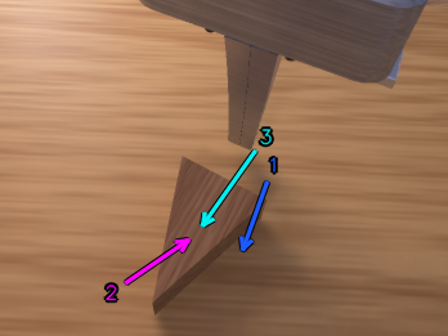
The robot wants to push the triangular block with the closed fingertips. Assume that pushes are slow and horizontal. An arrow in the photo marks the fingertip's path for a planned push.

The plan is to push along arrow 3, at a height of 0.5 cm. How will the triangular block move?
It slides along with almost no turn.
